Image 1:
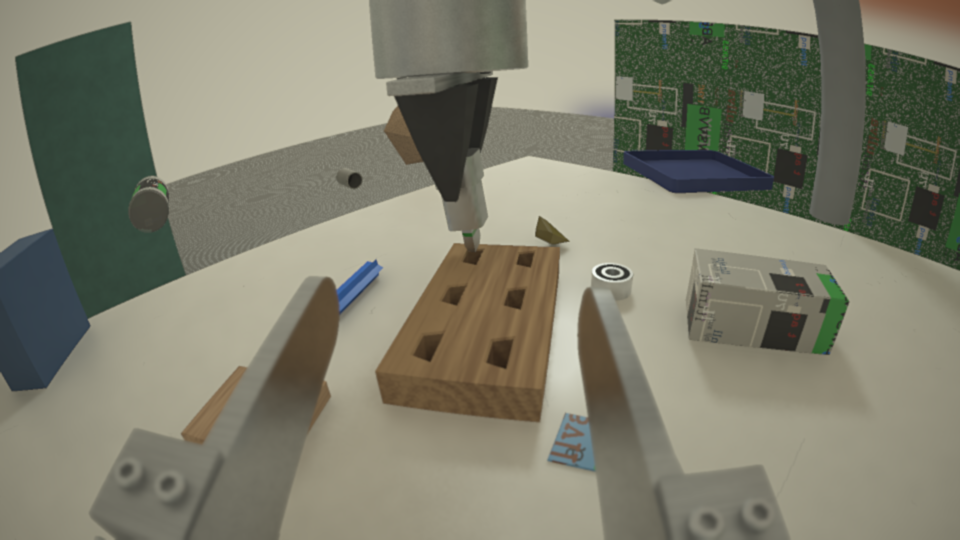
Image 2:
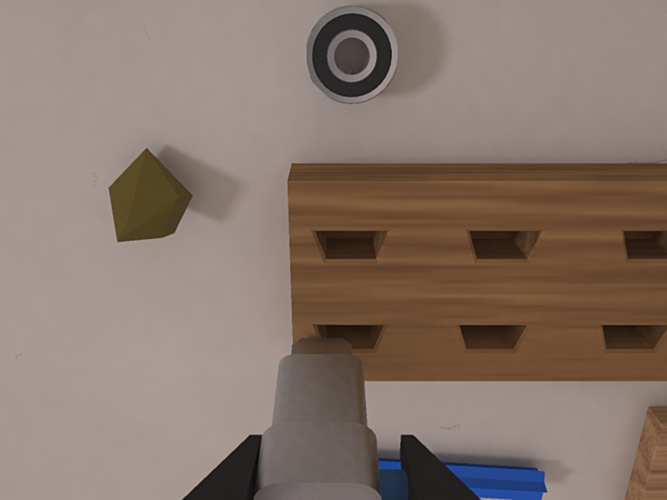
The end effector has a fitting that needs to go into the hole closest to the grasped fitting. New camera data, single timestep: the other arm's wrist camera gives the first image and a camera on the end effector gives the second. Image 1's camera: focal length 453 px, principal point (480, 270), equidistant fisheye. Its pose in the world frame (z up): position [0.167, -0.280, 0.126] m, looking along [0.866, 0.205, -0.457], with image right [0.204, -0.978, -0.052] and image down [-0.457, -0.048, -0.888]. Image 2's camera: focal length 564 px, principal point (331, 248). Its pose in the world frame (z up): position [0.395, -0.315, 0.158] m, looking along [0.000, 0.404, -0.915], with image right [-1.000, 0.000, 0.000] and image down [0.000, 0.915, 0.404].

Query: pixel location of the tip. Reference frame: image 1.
(473, 247)
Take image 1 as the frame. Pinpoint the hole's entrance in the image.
(472, 256)
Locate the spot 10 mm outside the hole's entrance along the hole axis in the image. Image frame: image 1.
(471, 239)
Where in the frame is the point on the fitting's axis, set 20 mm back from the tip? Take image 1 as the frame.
(467, 215)
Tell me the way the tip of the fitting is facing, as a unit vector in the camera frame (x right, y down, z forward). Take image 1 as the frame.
[0.18, 0.89, 0.42]
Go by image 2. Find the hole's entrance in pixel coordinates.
(350, 338)
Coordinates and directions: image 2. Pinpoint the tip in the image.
(322, 343)
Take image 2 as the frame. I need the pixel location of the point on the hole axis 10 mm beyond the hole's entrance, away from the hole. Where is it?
(351, 358)
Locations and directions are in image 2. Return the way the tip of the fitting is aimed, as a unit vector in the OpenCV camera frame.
[0.00, -0.52, 0.85]
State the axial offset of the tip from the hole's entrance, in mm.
1
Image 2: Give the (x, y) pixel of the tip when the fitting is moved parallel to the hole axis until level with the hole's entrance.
(322, 341)
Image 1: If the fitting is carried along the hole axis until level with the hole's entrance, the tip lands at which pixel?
(473, 249)
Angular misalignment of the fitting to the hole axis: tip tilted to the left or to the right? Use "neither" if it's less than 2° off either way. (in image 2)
neither
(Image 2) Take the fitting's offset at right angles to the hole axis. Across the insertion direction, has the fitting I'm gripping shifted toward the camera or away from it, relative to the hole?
It has shifted away from the camera.
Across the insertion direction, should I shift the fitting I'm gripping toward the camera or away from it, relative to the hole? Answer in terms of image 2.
I should shift it toward the camera.
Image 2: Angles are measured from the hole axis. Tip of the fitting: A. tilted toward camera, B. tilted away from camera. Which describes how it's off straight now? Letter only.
A
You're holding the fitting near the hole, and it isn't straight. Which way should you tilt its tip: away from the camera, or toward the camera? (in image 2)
away
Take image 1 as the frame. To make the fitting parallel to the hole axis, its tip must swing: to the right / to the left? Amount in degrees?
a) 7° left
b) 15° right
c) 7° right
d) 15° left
a
